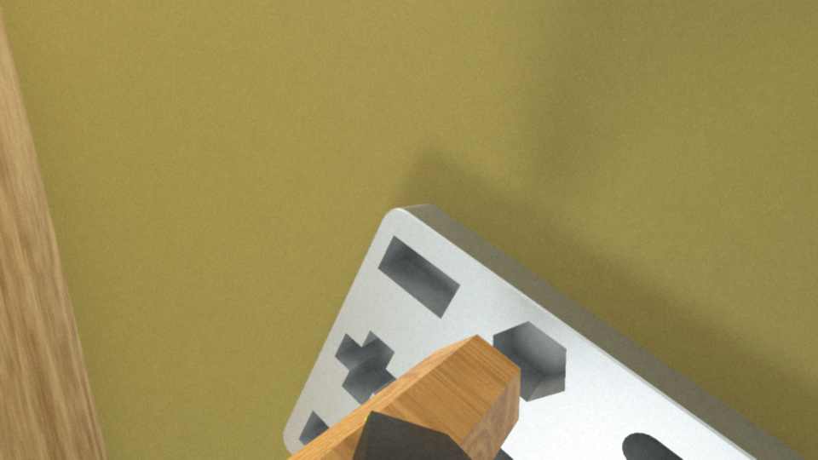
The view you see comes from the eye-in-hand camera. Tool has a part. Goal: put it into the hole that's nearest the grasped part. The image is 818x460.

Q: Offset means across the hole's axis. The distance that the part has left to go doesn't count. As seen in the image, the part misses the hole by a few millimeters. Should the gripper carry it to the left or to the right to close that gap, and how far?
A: To the right, 5.5 mm
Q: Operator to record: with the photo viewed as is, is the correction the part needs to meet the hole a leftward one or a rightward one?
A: Rightward
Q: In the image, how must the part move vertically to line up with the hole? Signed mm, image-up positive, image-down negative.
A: -6.4 mm
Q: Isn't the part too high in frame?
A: Yes
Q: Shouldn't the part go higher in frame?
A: No
